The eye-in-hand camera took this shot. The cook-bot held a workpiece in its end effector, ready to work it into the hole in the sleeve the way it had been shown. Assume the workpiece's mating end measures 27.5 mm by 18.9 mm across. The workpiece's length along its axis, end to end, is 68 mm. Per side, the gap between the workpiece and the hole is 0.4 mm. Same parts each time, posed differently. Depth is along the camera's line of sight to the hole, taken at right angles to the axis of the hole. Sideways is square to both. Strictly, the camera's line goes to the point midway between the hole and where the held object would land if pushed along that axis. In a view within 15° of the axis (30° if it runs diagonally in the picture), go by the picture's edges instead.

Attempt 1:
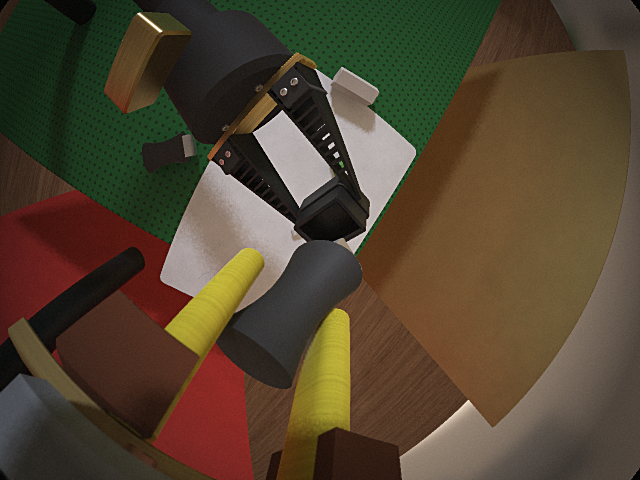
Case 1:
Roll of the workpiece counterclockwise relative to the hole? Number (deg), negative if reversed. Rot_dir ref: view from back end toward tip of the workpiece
-1

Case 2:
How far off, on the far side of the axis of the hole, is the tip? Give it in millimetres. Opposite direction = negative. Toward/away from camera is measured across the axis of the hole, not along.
+6

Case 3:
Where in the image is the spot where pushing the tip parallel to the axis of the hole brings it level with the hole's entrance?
(338, 239)

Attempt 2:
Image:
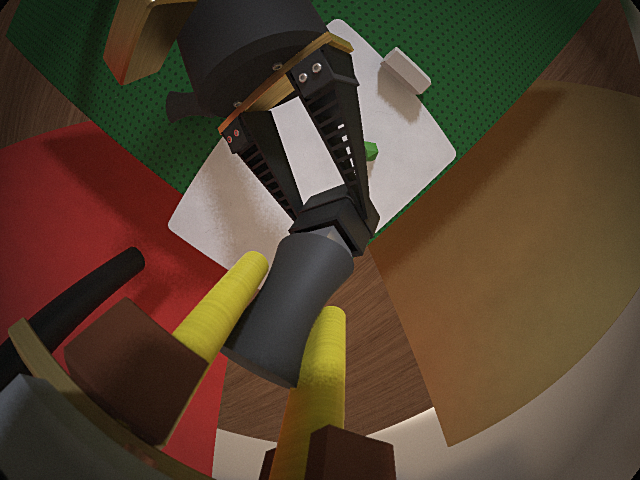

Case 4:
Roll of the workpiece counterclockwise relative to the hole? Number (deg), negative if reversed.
0

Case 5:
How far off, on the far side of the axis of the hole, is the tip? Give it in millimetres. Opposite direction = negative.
0

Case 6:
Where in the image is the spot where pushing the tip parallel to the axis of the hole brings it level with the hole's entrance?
(323, 242)

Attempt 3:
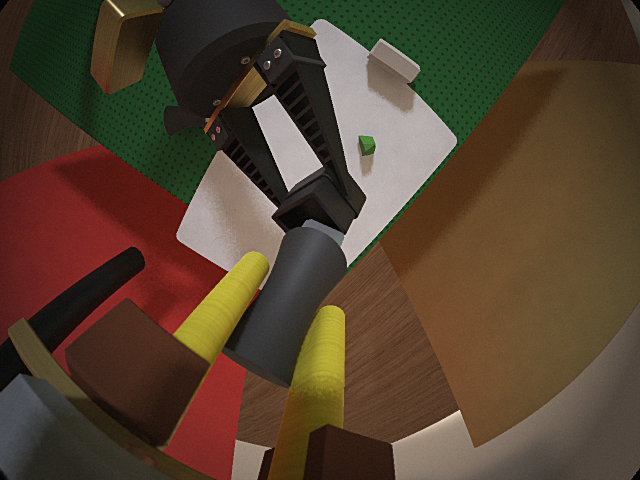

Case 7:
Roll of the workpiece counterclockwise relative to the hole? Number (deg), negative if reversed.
+37

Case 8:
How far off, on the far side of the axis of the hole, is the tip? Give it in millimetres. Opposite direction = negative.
+4

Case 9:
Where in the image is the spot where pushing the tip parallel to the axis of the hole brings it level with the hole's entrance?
(322, 241)

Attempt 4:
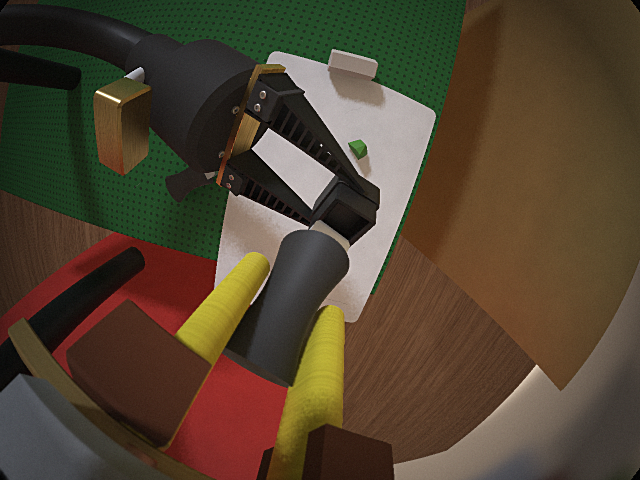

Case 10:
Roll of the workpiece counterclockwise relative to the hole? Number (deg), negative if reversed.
+1

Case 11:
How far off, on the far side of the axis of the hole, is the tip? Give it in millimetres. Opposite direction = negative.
-2

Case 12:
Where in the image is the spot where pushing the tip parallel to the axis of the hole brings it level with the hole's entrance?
(327, 223)

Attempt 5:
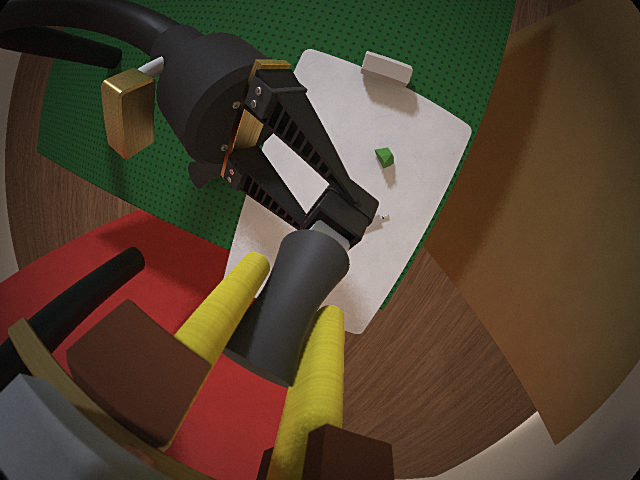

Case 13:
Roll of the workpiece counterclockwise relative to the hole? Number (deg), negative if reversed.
0

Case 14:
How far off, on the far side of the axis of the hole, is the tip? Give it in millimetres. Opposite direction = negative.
0

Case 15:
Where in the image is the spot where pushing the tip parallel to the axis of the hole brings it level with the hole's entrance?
(324, 239)

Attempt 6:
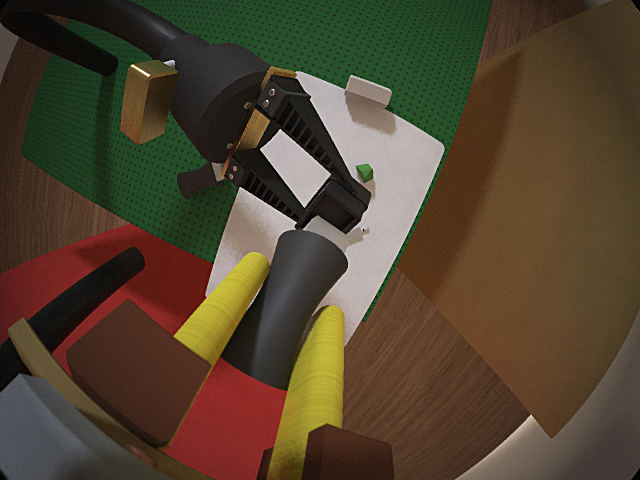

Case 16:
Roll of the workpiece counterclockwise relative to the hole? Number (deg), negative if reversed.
+1

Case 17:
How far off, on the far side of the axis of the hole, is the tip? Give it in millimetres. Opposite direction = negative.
-8

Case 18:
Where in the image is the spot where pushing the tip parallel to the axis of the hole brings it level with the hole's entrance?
(333, 214)

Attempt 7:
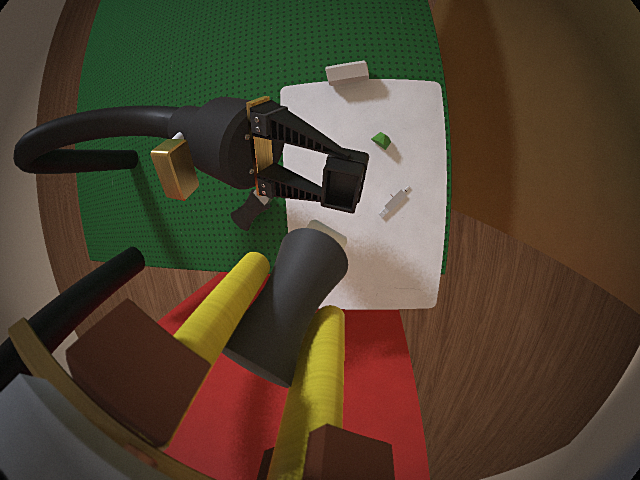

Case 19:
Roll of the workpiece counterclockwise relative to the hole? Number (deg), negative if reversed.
-16

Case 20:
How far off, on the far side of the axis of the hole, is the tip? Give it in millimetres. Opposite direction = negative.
-9

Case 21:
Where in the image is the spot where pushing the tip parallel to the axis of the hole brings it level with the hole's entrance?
(344, 182)

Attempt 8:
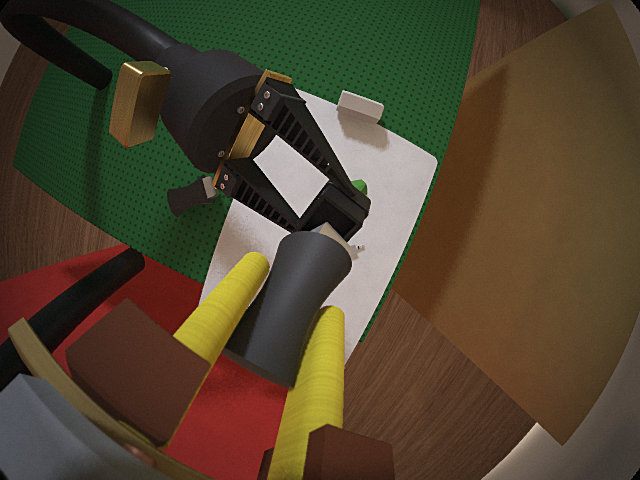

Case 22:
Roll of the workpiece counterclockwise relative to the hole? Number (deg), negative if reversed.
-13

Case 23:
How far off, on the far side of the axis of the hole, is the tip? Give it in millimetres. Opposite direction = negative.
+2

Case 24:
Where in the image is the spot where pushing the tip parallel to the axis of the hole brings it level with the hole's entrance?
(325, 235)
